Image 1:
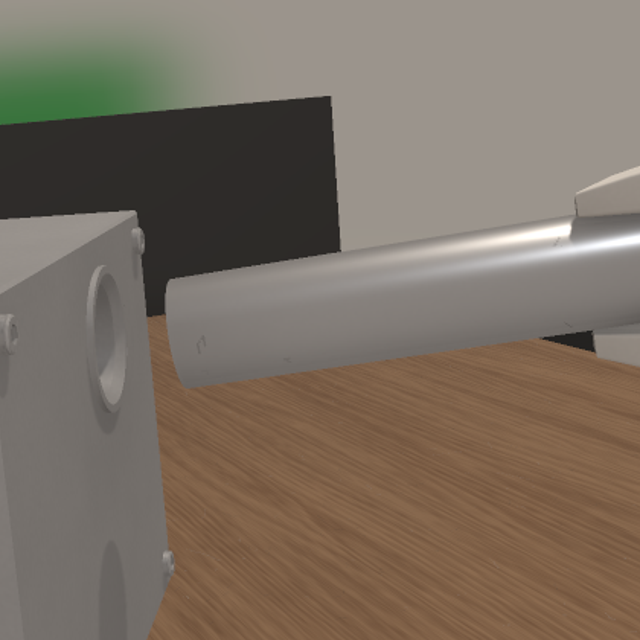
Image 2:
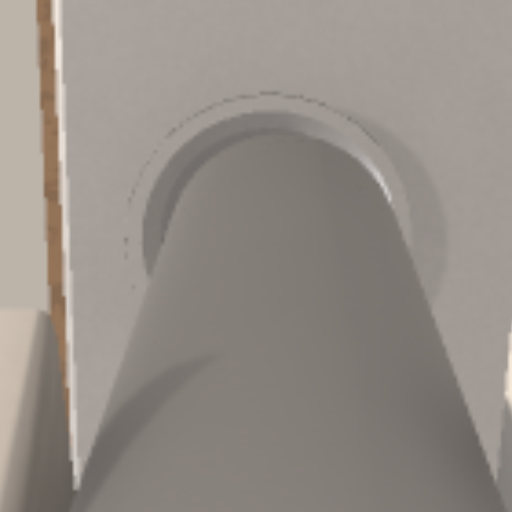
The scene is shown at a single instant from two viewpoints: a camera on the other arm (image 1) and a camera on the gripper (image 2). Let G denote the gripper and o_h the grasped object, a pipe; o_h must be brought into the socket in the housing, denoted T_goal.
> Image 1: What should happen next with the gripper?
Tilt the pipe's tail end 5.5 degrees toward the bottom of the picture, pivoting on its tip. Shift the pipe 1 mm to the near side. Then guide it straight in.
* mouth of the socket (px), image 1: [111, 338]
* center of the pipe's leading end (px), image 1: [179, 333]
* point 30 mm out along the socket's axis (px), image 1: [288, 329]
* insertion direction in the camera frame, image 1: [-0.99, 0.06, 0.14]
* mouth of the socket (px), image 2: [270, 238]
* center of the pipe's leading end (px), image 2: [284, 248]
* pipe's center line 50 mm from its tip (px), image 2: [286, 417]
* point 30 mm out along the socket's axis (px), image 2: [310, 308]
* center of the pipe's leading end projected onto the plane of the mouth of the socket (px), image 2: [270, 225]
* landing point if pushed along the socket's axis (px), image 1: [112, 337]
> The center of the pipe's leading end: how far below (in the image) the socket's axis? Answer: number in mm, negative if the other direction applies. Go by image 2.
-1
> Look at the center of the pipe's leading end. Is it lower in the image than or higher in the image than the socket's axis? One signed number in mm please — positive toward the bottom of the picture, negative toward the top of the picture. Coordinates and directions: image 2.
-1
